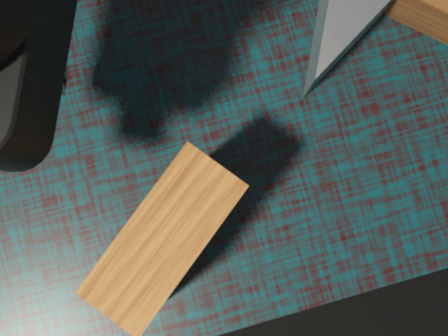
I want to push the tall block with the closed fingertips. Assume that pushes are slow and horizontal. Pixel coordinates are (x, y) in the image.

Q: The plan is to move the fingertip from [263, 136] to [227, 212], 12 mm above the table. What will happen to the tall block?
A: It slides, and turns clockwise by about 10° (seen from above).

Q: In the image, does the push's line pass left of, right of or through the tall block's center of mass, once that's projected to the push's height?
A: Right of it

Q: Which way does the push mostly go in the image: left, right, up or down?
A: down
